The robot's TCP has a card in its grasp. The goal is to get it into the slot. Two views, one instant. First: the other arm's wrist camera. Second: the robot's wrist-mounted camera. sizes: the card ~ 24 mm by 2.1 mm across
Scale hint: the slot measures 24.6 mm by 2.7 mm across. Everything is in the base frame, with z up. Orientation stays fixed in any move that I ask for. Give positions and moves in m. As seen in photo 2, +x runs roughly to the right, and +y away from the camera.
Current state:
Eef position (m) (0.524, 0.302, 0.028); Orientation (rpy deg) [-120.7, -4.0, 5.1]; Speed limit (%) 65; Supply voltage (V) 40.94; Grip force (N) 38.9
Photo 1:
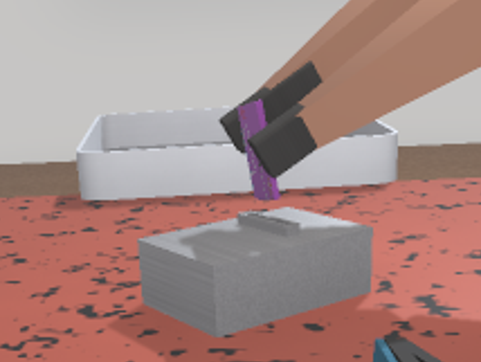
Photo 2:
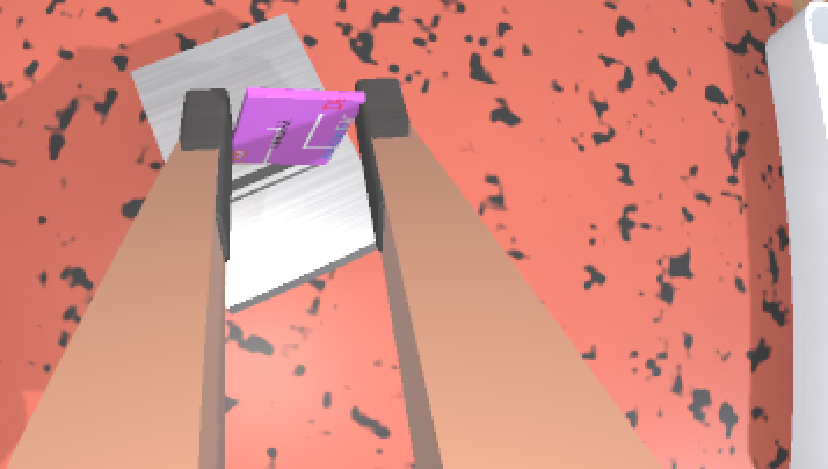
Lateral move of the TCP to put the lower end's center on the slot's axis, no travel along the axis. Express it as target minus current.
(0.000, 0.000, 0.000)
